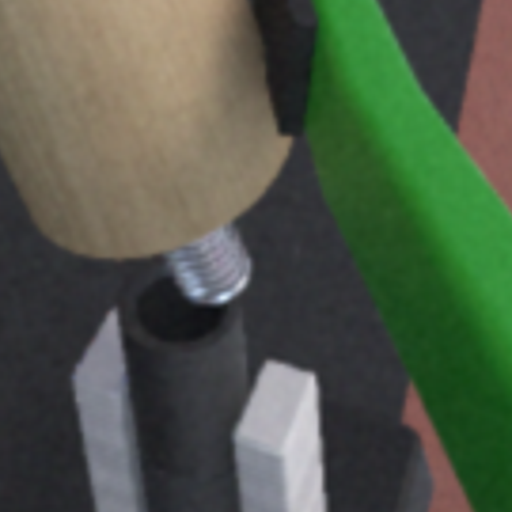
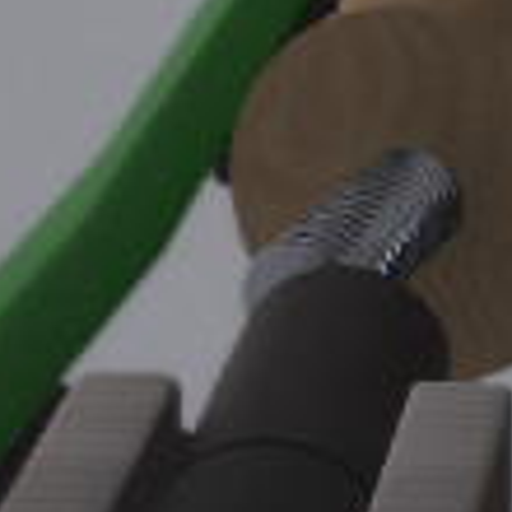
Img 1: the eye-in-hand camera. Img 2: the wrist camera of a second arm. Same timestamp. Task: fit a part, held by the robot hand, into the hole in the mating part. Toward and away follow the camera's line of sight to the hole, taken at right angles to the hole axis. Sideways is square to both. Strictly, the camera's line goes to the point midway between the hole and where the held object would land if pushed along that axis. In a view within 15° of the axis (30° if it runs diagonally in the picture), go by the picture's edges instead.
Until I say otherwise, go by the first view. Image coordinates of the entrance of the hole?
(177, 301)
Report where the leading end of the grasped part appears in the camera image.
(214, 275)
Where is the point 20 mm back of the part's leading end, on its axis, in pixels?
(148, 131)
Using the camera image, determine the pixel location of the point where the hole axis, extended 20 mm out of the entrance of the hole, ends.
(158, 155)
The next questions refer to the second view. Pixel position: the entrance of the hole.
(345, 358)
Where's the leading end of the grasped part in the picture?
(296, 302)
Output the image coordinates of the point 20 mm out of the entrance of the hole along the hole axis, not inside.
(406, 206)
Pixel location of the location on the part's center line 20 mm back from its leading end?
(424, 187)
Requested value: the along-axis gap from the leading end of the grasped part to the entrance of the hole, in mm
3.6
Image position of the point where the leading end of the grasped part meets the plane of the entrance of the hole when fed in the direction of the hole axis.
(282, 332)
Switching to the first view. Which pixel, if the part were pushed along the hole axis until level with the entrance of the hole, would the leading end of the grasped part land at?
(217, 300)
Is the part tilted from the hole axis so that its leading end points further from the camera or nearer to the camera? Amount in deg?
1° nearer
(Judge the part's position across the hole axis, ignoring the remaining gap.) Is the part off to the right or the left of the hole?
It's off to the right.
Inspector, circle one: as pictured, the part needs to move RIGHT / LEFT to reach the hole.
Left
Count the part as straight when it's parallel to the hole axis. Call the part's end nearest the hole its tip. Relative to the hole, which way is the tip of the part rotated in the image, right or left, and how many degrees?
Right, 14 degrees
